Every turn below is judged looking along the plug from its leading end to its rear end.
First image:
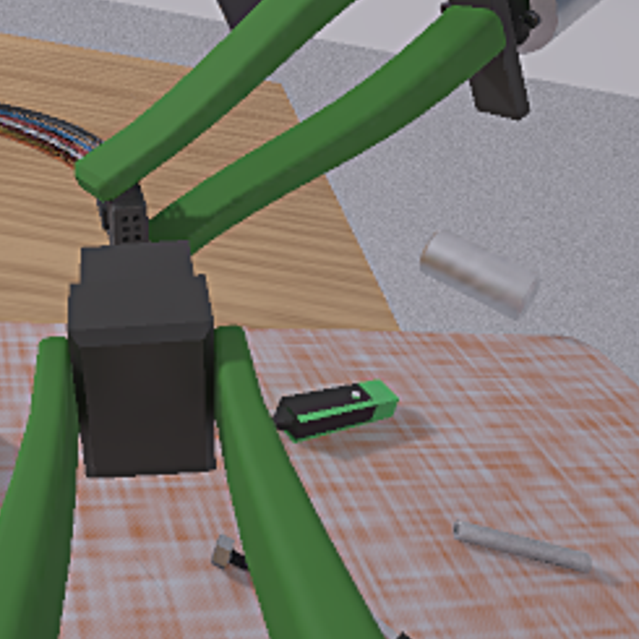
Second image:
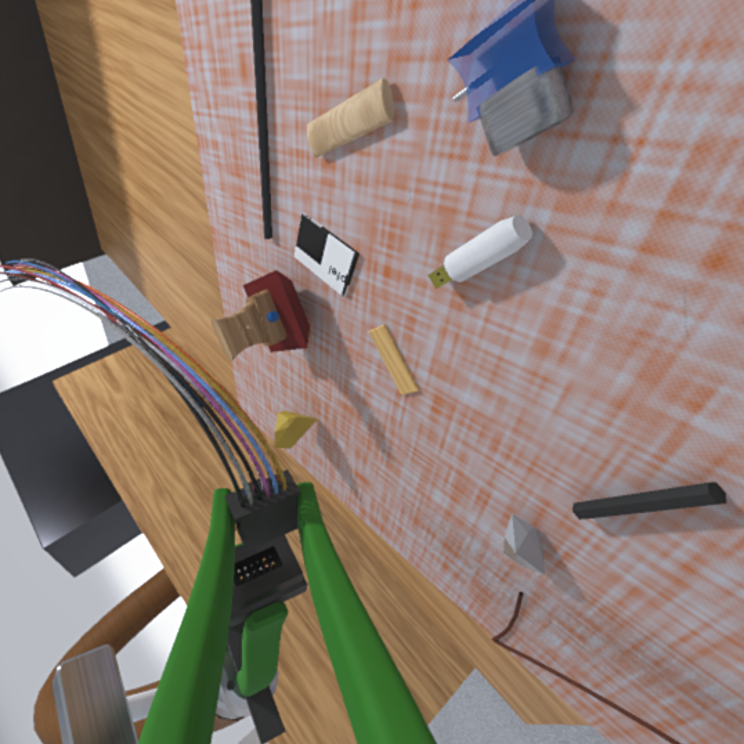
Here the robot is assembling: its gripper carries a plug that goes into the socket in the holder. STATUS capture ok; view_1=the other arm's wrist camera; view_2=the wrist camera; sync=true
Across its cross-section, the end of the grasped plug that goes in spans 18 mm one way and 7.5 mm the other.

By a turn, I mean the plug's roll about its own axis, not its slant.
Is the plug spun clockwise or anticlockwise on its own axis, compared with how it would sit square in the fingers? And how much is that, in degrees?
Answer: clockwise, 20°

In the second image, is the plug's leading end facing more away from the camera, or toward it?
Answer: away
